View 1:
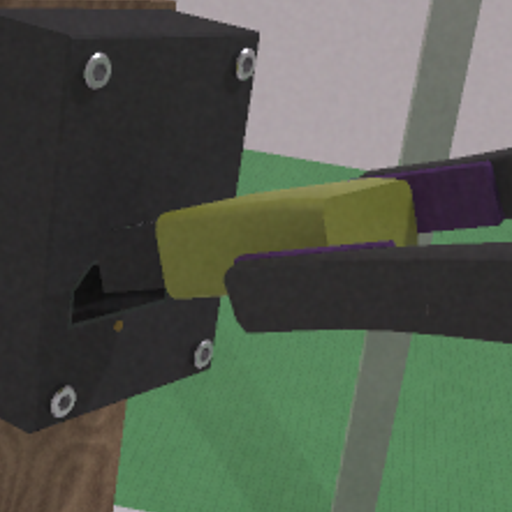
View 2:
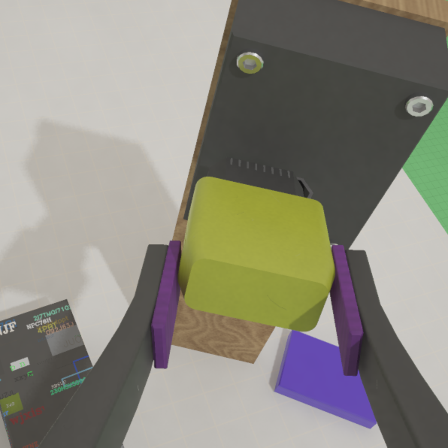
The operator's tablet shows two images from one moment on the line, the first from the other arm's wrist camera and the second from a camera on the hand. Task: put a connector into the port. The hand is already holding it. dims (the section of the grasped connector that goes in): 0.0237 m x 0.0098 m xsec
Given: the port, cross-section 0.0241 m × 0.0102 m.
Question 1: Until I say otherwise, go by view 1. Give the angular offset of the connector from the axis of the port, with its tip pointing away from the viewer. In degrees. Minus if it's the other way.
8.3
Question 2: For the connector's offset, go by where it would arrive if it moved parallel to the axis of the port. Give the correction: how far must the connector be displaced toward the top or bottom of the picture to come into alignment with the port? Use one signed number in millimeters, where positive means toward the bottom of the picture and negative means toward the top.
+6.9 mm
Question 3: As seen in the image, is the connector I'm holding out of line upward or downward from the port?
upward
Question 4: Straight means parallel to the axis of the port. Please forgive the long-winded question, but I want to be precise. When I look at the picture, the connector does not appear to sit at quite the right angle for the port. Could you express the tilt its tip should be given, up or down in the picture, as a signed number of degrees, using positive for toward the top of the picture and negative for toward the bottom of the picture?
+20.1°
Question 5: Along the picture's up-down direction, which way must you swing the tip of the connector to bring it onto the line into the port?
Upward
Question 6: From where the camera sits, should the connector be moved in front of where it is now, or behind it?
behind
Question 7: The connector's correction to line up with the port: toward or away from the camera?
Away
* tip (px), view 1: [145, 251]
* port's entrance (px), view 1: [122, 284]
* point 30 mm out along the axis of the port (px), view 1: [254, 340]
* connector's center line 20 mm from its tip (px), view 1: [238, 241]
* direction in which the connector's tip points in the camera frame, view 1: [-0.80, 0.05, 0.60]
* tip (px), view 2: [255, 180]
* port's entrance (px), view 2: [265, 184]
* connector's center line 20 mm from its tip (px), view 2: [255, 223]
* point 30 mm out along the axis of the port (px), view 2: [252, 279]
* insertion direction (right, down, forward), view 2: [0.15, -0.74, 0.65]
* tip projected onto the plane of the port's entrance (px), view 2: [258, 157]
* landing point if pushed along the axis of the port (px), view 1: [111, 238]
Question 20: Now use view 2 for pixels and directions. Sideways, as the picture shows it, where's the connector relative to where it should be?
Too far left
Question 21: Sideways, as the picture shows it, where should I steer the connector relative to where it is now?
Further right
